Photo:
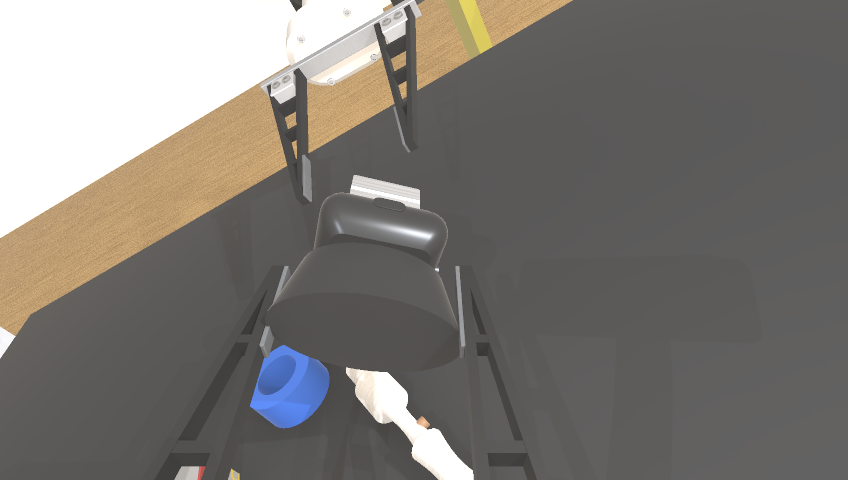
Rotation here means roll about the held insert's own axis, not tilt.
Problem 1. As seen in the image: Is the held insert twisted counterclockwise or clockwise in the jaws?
Clockwise
